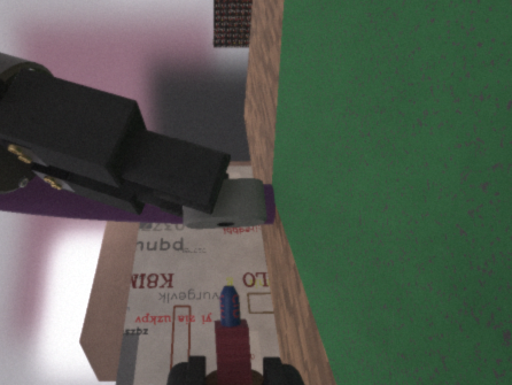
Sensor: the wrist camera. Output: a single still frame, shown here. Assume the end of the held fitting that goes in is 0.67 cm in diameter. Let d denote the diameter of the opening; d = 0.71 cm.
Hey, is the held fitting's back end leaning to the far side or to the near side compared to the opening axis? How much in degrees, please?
Far side, 15°
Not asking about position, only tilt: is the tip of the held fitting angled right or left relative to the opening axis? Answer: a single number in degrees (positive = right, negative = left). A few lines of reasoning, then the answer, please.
Tip at [228, 286]
20 mm back along its center line: [232, 349]
If it were straight, that would be at [233, 353]
The difference has a component of 0.4 px left
At about 3.11 px/mm, that's 0.4 / 3.11 = 0.1 mm
Its back end leans asin(0.1 / 20) = 0° that way
Final answer: 0
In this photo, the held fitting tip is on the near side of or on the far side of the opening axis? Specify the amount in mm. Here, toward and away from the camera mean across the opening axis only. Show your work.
Tip at [228, 286], opening at [225, 224]
Gap along the axis ≈ 23.9 mm
Pushed straight in, it lands at [224, 216]
Its miss has a component of 7.6 px to the near side
Scale that way ≈ 0.65 px/mm
Offset = 7.6 / 0.65 = 11.7 mm
Final answer: Near side, 11.7 mm
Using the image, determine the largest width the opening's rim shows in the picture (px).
18 px
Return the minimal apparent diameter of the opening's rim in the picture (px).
4 px
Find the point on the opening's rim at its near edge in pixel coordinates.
[225, 222]
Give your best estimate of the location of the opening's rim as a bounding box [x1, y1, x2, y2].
[216, 222, 234, 226]
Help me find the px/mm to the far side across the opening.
0.6
